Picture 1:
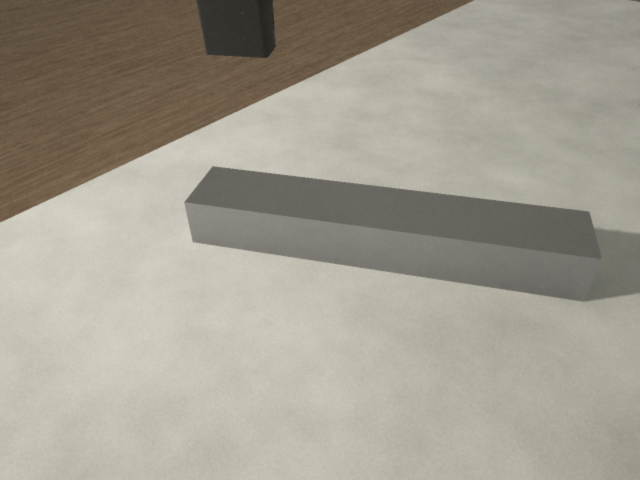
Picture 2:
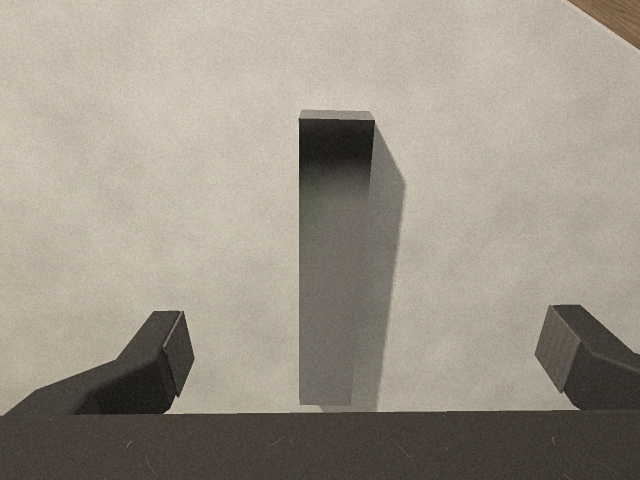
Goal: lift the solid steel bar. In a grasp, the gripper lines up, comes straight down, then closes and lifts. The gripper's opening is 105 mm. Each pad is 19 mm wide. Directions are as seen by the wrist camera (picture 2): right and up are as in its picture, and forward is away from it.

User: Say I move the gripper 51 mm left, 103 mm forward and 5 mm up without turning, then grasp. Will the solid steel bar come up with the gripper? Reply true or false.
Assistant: false

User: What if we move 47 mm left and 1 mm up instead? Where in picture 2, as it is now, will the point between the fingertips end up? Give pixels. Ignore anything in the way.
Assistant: (205, 328)

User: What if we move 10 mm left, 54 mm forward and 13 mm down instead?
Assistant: (327, 333)

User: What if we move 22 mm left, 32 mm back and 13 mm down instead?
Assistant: (279, 427)

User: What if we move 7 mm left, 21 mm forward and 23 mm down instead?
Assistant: (337, 382)
